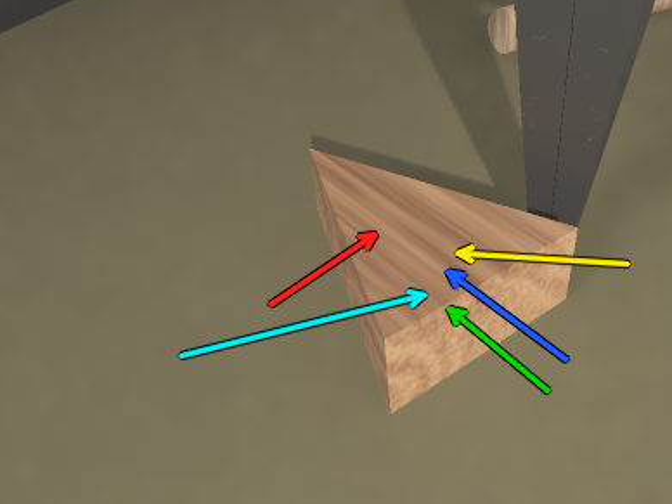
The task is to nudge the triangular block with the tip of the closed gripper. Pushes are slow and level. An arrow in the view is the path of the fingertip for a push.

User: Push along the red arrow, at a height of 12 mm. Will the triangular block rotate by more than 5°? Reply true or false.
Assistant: true
